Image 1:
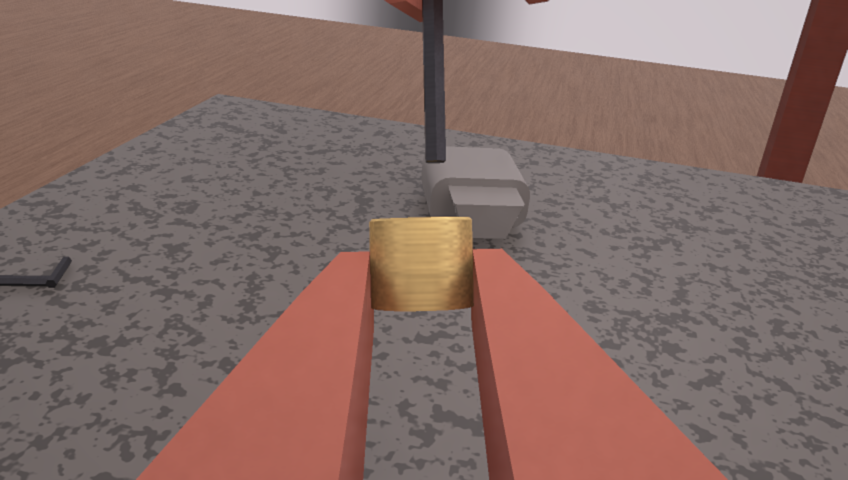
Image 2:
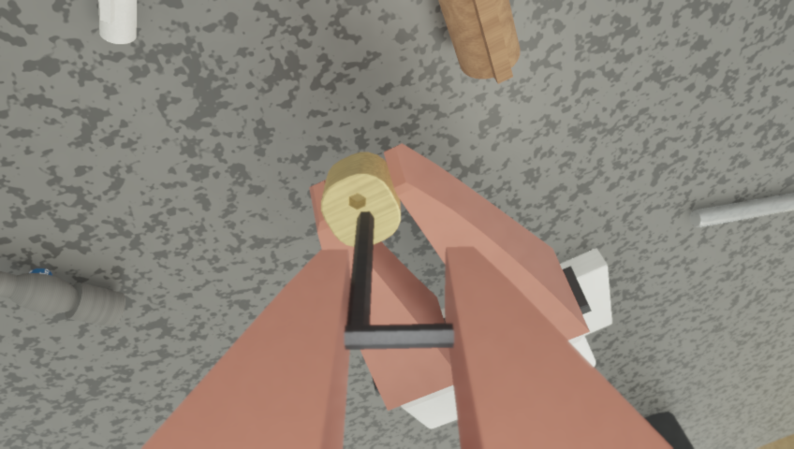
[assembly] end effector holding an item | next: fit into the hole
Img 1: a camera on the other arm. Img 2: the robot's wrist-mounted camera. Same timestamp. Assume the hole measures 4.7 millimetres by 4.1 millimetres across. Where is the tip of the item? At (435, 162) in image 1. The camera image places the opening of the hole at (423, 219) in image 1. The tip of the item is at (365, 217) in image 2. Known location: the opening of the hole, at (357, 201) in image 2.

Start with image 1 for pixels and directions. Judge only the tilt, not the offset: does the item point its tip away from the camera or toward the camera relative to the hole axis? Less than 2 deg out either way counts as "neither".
neither
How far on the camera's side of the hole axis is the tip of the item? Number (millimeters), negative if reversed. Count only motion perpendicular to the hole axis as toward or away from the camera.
0.5
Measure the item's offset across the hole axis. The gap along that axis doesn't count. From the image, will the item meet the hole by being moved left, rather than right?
Yes
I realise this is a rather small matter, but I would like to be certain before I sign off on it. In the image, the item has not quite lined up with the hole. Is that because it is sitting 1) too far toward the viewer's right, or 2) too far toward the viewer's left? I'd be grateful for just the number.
1
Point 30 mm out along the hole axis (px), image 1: (420, 60)
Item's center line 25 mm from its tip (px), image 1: (432, 29)
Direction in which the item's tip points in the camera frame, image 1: [0.02, 1.00, 0.00]
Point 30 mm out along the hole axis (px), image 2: (351, 260)
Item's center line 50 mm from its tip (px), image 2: (356, 344)
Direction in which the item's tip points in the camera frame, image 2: [0.00, -0.44, 0.90]
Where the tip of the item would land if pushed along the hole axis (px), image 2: (367, 199)
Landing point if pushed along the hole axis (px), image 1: (436, 218)
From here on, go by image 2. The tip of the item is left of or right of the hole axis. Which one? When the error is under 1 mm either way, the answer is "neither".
Right
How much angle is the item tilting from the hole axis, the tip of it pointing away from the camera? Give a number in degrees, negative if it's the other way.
0.0
